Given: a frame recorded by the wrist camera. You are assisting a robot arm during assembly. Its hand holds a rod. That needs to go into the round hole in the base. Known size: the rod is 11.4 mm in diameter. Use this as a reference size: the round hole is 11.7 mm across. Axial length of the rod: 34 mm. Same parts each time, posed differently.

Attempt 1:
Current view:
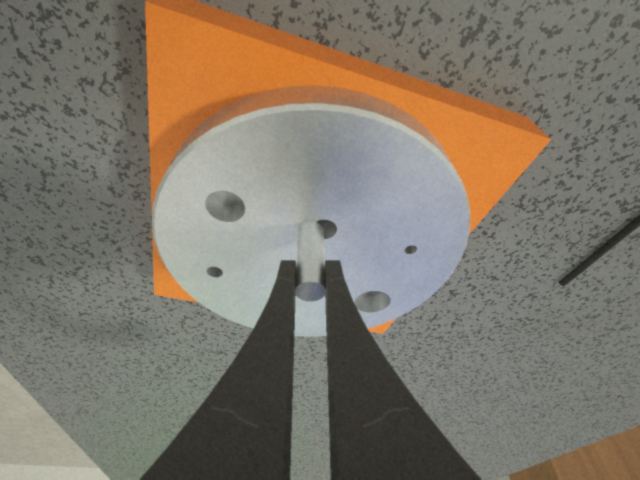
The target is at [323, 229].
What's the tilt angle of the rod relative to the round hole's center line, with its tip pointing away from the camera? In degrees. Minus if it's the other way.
+1.6
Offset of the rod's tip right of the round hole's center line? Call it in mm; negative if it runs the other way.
-5.8

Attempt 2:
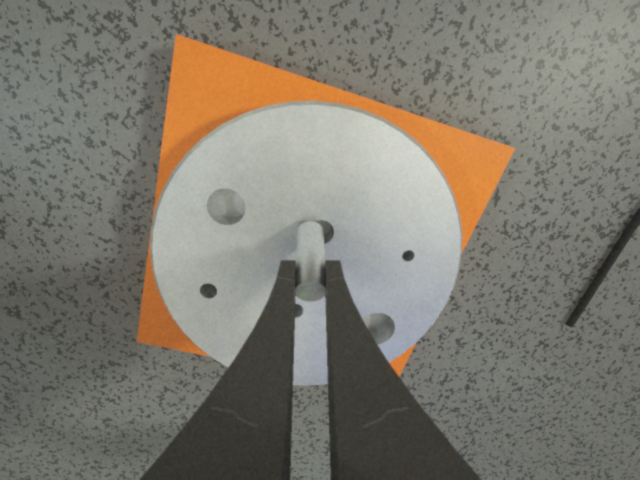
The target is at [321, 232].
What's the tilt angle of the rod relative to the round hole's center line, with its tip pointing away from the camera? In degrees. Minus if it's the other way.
-19.8
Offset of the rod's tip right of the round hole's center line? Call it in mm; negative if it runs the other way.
-4.6

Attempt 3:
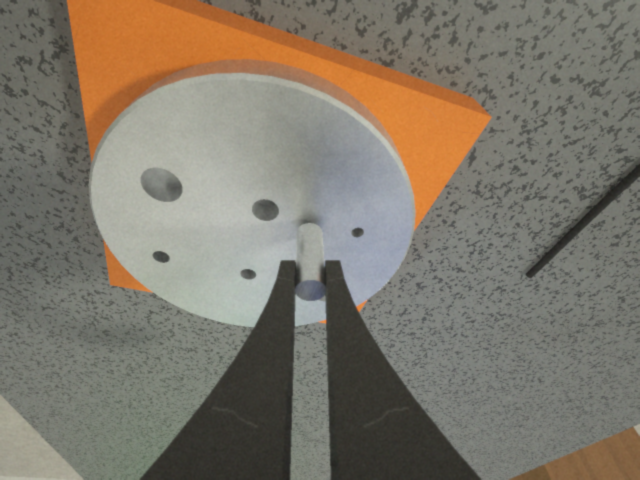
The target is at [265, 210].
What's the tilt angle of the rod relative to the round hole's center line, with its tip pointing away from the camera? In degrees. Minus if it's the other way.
+3.1
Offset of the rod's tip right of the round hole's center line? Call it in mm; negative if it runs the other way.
+19.8

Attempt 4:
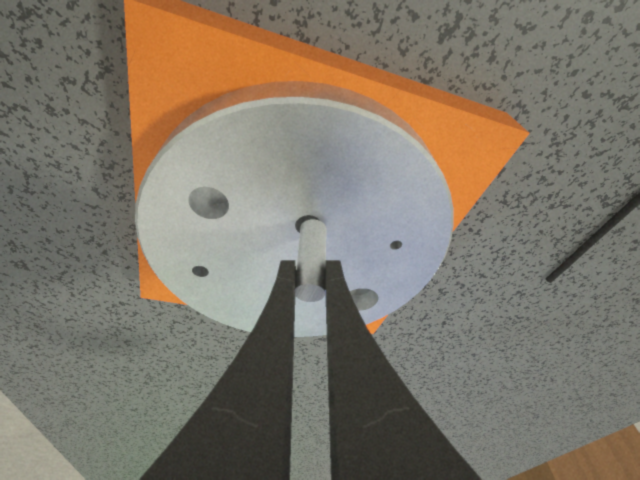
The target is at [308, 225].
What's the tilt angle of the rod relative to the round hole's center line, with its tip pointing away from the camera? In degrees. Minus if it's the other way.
-3.8
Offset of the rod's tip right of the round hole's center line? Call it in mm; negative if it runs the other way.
+2.1

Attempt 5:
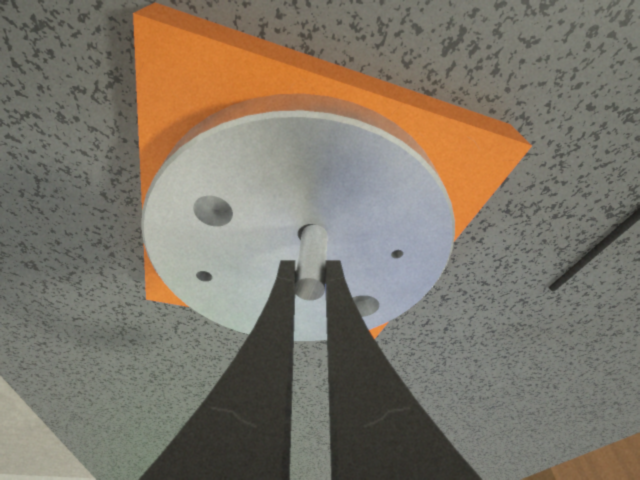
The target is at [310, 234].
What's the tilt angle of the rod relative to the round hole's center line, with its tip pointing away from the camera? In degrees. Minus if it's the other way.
+6.1
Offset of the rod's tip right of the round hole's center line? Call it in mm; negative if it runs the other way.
+1.8

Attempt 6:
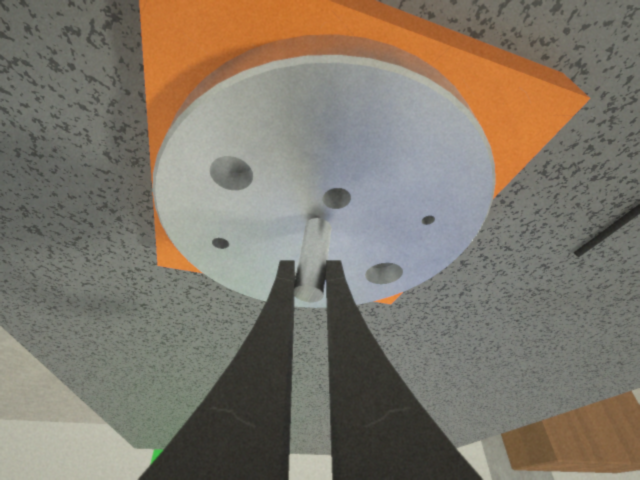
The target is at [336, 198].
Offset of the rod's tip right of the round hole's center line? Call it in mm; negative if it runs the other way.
-8.3

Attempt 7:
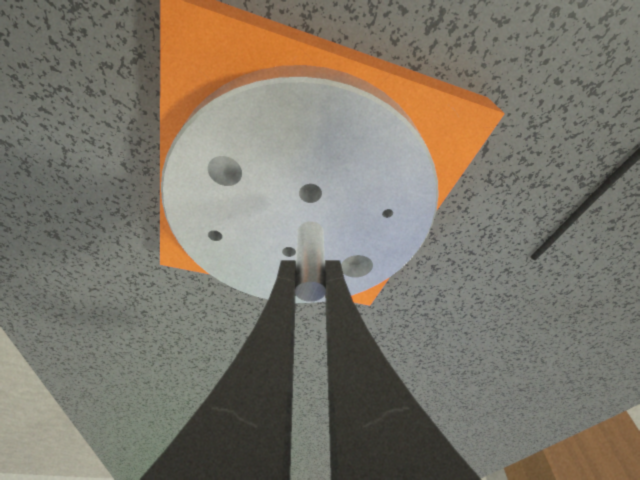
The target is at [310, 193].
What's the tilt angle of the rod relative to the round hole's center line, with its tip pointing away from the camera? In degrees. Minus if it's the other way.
0.0
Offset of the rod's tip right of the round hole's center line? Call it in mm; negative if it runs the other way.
0.0

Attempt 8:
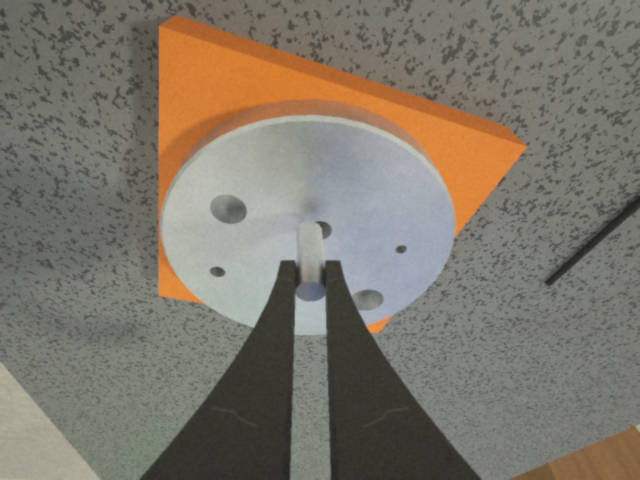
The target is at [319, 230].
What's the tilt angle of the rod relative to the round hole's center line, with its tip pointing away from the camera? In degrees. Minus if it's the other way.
-0.1
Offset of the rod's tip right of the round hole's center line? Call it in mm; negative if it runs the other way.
-4.8
